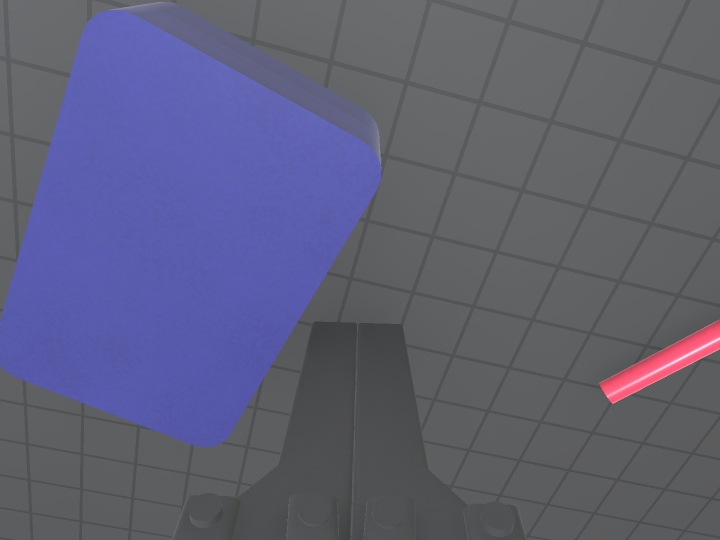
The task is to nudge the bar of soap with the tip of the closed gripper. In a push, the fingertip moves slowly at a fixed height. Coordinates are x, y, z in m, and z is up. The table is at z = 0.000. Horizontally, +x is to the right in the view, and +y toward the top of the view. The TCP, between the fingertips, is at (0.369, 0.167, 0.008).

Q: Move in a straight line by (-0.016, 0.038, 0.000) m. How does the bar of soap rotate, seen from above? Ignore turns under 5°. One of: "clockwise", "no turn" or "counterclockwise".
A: counterclockwise
